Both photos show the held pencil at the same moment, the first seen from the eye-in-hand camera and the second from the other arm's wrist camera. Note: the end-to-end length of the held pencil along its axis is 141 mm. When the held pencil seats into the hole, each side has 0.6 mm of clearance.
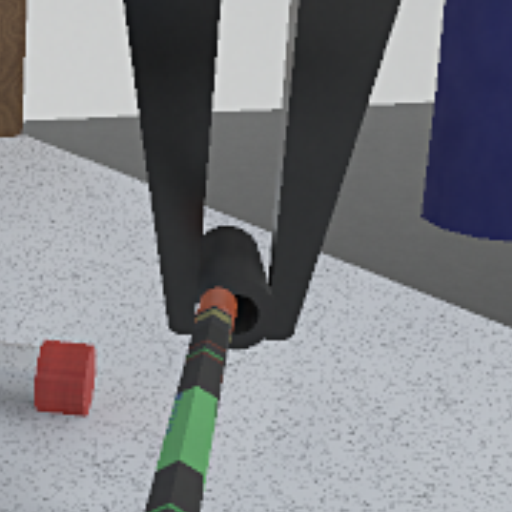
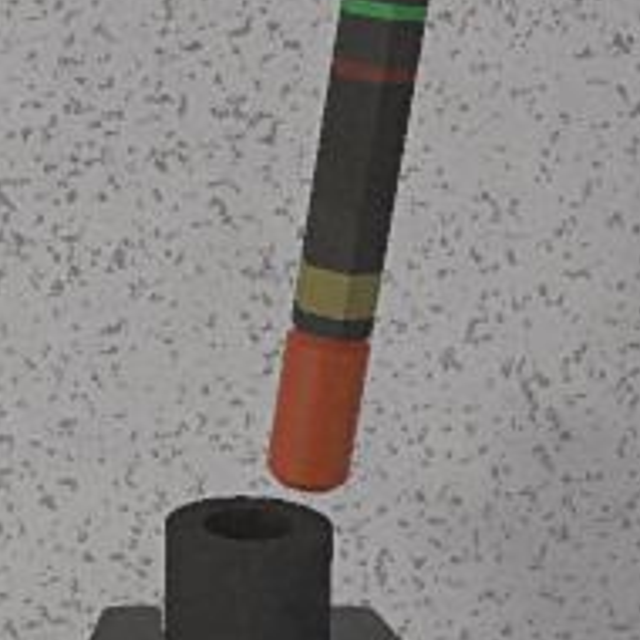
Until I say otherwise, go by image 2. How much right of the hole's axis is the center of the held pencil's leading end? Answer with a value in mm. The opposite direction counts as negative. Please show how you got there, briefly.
Leading end at [305, 480], hole at [248, 524]
Gap along the axis ≈ 5.4 mm
Pushed straight in, it lands at [304, 539]
Its miss has a component of 55.6 px right
Scale that way ≈ 11.25 px/mm
Offset = 55.6 / 11.25 = 4.9 mm
So: +4.9

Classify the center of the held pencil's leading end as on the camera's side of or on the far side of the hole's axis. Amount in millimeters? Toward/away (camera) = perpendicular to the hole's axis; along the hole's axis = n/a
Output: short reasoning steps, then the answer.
Image 2: leading end at [305, 480], hole at [248, 524]
Image 1: leading end at [218, 304], hole at [237, 314]
Let g be the gap along the axis, d the offset away from image 2's camera, and s the offset to the right in image 2
s ≈ 4.9 mm
In image 2 it looks 3.9 mm out along the axis: 0.94 g + 0.35 d - 0.01 s = 3.9
In image 1 it looks -2.7 mm out along the axis: 0.35 g + 0.87 d - 0.36 s = -2.7
Solving: g = 5.4 mm, d = -3.3 mm
So: 3.3 mm to the camera's side

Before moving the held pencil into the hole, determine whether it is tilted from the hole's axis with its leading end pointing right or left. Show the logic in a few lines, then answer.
Leading end at [305, 480]
30 mm back along its center line: [360, 145]
If it were straight, that would be at [314, 139]
The difference has a component of 45.7 px right
At about 12.13 px/mm, that's 45.7 / 12.13 = 3.8 mm
Its back end leans asin(3.8 / 30) = 7° that way, so its leading end points left
So: left

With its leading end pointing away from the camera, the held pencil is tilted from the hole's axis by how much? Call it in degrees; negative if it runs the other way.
+3
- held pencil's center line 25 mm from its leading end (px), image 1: [210, 341]
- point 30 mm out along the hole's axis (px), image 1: [249, 372]
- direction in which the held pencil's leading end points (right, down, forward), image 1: [0.18, -0.23, 0.95]
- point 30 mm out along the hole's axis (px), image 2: [255, 196]
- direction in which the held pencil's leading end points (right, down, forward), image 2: [-0.12, 0.96, 0.26]
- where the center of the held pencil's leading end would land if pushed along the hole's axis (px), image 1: [216, 295]

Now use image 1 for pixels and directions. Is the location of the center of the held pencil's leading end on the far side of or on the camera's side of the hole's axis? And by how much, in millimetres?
4.9 mm to the camera's side

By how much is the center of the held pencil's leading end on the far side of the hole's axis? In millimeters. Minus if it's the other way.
-4.9

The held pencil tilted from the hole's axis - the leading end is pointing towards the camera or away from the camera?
away

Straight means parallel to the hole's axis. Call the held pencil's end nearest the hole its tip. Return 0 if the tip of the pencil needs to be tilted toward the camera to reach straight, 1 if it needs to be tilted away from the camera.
0
